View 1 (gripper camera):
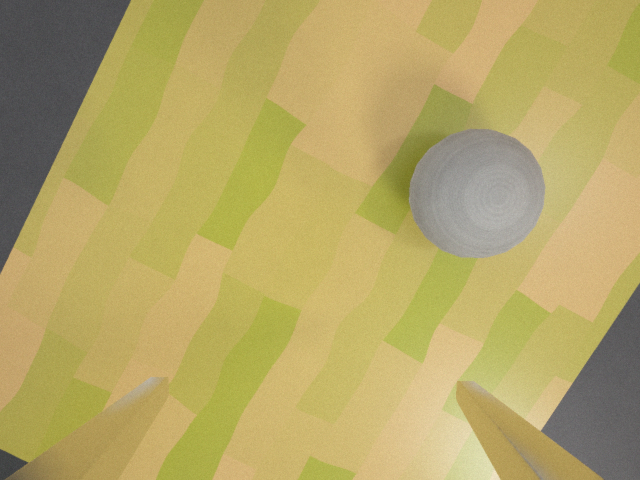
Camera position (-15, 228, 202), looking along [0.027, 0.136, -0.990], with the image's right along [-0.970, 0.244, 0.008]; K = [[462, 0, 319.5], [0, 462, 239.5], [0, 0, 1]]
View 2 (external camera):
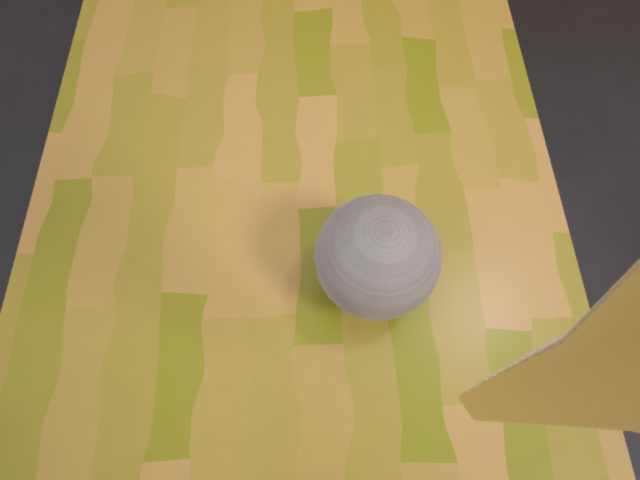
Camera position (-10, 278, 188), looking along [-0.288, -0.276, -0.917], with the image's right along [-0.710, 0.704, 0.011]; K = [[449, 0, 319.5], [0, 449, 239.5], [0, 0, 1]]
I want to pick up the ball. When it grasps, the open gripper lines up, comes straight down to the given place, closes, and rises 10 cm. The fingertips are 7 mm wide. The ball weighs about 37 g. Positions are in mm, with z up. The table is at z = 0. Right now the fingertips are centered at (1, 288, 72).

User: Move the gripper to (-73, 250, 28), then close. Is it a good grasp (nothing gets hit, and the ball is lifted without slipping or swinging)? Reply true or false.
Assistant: true

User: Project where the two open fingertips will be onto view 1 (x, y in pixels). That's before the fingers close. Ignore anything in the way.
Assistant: (365, 194) and (593, 198)

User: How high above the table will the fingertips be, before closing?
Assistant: 28 mm

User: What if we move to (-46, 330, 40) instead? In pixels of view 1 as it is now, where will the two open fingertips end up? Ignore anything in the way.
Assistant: (348, 419) and (576, 422)

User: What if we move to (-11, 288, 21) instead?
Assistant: (236, 321) and (446, 324)

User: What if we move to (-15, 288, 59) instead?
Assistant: (229, 356) and (493, 360)
